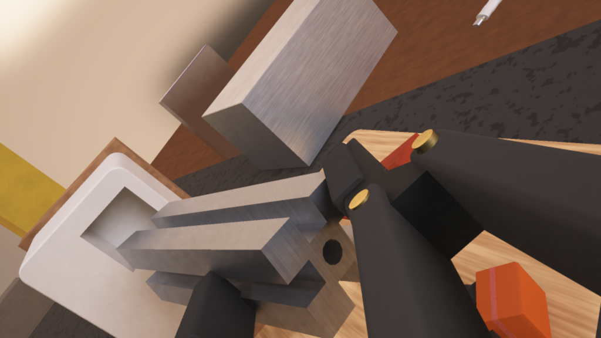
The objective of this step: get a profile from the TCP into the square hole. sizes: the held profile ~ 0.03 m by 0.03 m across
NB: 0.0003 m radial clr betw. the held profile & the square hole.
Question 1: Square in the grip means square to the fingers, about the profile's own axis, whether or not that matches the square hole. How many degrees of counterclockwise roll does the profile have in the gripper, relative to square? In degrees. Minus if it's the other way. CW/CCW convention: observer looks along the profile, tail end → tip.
-15.0

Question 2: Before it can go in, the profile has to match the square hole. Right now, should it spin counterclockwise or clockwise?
counterclockwise

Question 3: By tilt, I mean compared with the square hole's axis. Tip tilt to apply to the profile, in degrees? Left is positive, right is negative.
-18.4°

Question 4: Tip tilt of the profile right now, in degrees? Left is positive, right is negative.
+18.4°

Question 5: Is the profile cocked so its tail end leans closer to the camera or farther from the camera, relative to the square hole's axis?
Closer

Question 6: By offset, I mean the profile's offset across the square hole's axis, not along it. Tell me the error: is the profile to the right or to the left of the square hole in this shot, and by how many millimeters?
To the right, 13.8 millimeters

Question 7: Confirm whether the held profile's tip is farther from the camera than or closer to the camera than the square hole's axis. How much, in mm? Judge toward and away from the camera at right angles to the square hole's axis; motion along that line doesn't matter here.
Farther, 4.3 mm

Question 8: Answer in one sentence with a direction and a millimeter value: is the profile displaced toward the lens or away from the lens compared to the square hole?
It is displaced 4.3 mm away from the lens.

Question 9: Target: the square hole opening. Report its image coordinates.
[129, 230]

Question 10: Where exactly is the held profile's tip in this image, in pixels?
[165, 250]

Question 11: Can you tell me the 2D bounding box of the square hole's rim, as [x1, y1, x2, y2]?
[79, 186, 175, 272]

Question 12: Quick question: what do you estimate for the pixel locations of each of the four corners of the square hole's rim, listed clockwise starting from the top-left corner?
[124, 186], [175, 224], [133, 272], [79, 236]

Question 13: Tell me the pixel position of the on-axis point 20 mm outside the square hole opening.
[130, 244]

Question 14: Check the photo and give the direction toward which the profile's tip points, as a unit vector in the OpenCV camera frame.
[-0.59, 0.13, 0.80]

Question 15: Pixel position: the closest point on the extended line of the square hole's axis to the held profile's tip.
[130, 248]

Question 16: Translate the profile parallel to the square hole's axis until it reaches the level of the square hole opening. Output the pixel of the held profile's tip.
[160, 232]
